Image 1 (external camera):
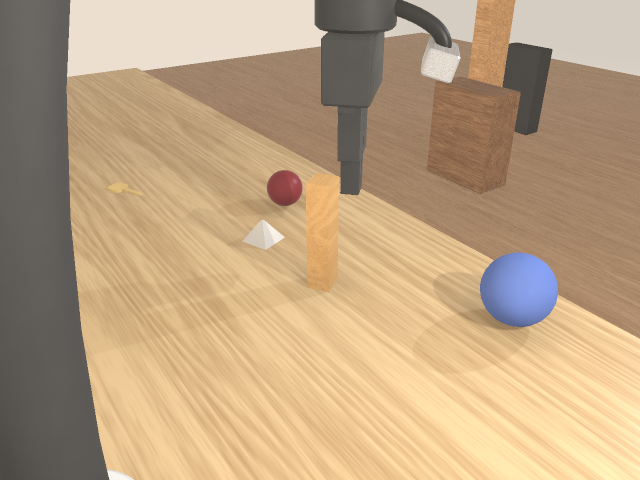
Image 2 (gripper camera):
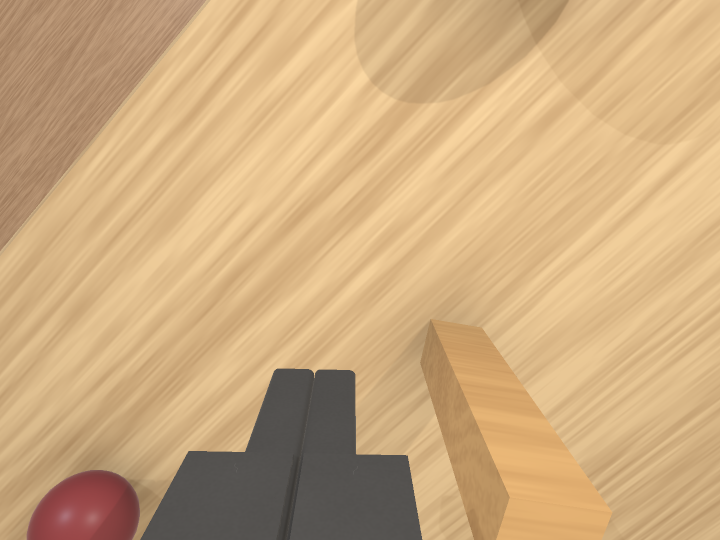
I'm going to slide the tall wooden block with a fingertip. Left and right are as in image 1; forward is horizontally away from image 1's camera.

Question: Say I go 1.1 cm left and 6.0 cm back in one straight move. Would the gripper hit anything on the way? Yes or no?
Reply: Yes
